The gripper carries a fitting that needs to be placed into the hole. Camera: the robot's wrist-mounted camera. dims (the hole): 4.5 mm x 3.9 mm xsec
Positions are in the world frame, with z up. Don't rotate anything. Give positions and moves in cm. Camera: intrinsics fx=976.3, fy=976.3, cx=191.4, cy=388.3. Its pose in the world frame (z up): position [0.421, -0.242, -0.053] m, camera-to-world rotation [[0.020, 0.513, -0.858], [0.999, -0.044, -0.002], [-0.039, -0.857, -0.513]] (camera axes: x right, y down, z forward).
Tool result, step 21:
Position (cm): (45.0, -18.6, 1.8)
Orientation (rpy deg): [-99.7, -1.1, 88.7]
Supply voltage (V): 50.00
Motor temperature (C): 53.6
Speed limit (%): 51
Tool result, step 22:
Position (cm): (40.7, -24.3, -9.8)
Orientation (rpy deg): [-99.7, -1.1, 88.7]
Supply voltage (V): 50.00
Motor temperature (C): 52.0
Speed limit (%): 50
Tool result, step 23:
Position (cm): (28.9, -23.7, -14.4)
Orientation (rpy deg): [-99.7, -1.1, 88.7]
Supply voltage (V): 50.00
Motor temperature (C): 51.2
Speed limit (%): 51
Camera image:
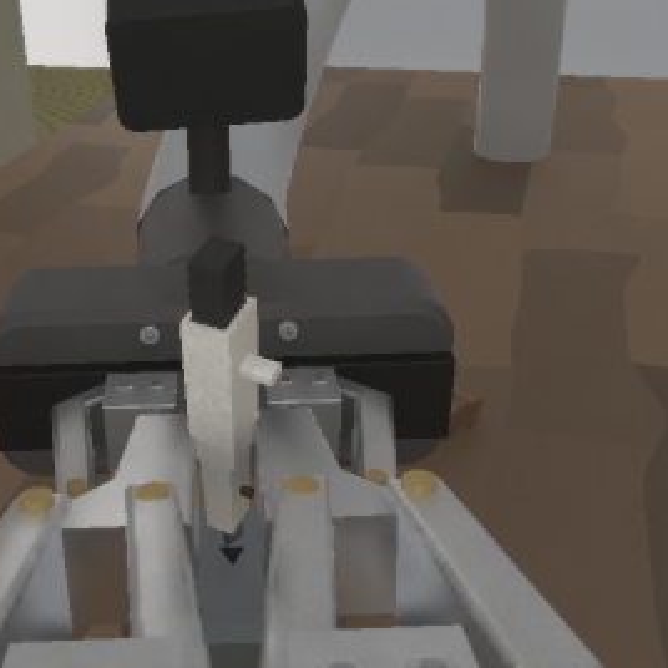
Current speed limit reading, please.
51%
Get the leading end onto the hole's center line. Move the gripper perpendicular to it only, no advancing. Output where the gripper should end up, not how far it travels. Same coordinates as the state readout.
(29.1, -23.7, -14.4)
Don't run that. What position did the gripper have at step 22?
(40.7, -24.3, -9.8)
